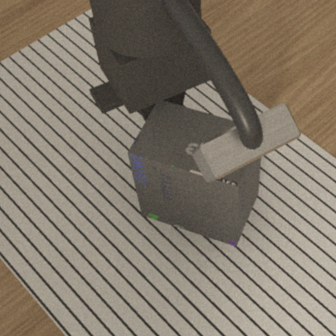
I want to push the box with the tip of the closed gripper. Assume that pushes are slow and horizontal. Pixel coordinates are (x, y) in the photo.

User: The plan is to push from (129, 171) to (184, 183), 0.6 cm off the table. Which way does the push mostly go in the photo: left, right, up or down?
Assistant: right

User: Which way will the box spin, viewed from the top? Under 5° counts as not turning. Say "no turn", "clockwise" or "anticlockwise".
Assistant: clockwise
